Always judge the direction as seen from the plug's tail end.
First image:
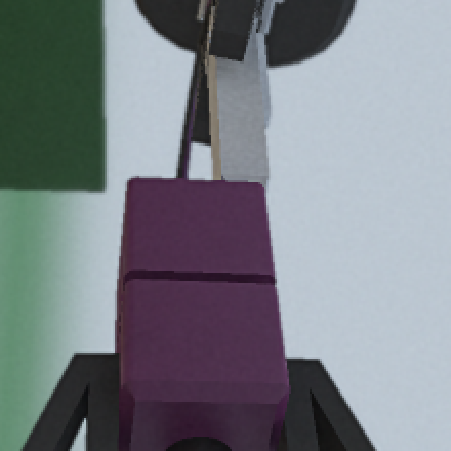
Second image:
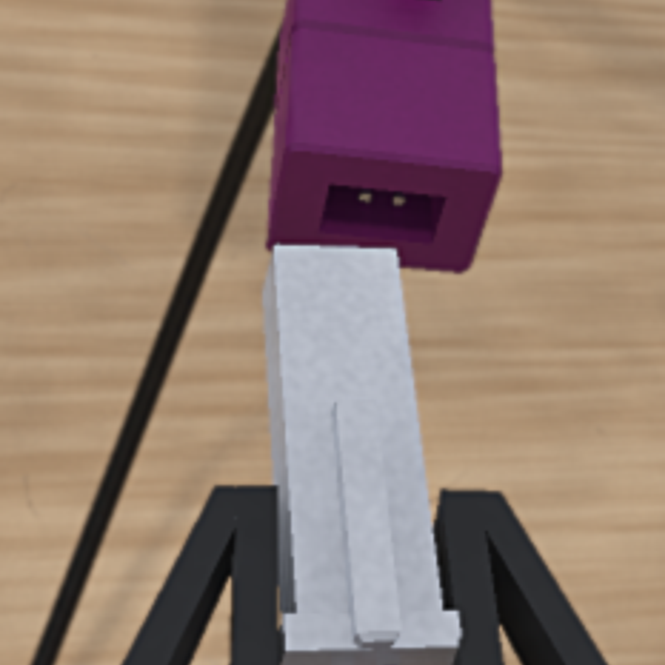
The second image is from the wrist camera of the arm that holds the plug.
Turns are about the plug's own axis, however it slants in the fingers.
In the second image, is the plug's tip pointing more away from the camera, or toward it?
away

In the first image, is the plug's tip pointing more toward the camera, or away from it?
toward
